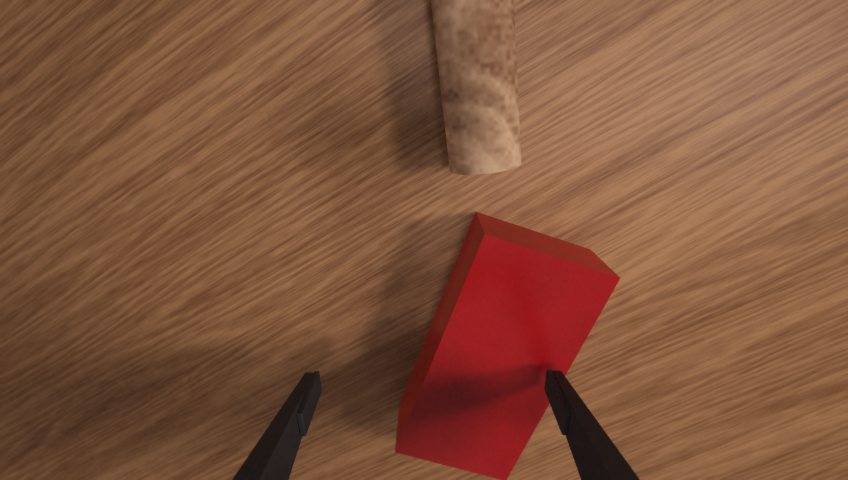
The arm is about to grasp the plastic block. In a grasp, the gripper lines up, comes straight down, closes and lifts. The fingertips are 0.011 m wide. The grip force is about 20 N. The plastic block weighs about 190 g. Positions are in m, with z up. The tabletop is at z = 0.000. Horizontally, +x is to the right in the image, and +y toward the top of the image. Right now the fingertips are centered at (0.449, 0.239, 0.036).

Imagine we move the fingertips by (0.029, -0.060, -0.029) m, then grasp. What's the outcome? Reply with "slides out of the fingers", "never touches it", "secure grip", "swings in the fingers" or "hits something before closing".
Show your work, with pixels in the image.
Open fingertips: (398, 433) and (572, 432)
Their height above the table: 0.007 m
Way in: clear.
The fingers overlap it by 0.024 m from their tips.
They meet a corner or a slope.
That's too steep for friction to hold.
Answer: slides out of the fingers

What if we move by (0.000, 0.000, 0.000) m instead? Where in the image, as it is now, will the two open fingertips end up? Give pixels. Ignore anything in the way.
(320, 380) and (544, 379)

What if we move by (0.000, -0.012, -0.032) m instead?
(339, 356) and (524, 355)
